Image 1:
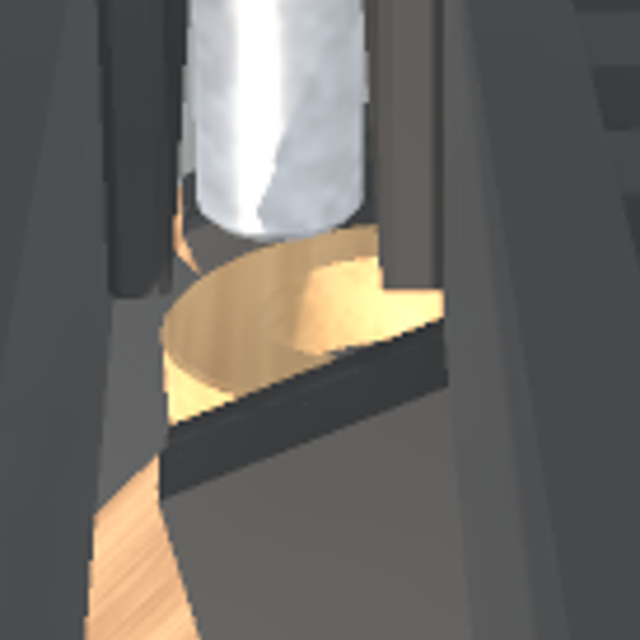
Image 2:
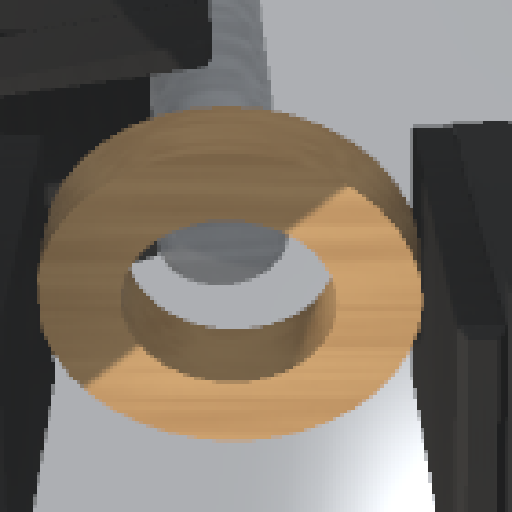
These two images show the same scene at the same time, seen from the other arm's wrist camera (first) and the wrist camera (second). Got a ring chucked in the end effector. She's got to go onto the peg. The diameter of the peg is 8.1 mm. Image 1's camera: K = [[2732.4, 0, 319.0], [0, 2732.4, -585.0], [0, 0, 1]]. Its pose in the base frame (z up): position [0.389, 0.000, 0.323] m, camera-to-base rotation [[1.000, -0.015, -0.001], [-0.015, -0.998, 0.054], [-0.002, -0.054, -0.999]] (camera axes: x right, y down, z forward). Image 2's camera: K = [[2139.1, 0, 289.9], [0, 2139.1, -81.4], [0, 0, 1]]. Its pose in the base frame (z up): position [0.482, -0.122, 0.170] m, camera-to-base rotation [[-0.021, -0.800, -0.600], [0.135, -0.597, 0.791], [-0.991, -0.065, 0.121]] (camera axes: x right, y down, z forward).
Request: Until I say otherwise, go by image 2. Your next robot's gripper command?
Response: Tilt the ring's rear end 5° right and 4° farther from the camera, pivoting on its leading end. Move the ring 4.9 mm farther from the camera. Then push it straight on.
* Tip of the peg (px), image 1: [280, 209]
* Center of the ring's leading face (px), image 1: [382, 304]
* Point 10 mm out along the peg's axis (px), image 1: [283, 399]
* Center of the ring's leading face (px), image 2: [231, 251]
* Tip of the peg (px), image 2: [224, 247]
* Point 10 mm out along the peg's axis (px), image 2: [235, 371]
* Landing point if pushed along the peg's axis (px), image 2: [225, 189]
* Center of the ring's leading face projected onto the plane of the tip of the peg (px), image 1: [381, 204]

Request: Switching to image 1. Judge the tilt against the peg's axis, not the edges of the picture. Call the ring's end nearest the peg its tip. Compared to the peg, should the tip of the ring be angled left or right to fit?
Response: Right.

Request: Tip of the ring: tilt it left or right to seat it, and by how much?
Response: Right by 4°

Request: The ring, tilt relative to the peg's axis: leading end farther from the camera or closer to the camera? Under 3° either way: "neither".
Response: Farther
